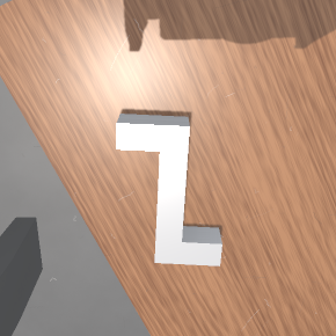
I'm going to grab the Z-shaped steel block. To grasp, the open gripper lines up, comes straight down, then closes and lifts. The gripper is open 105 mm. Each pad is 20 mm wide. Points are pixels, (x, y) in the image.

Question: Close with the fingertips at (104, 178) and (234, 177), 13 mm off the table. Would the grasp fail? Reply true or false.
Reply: false
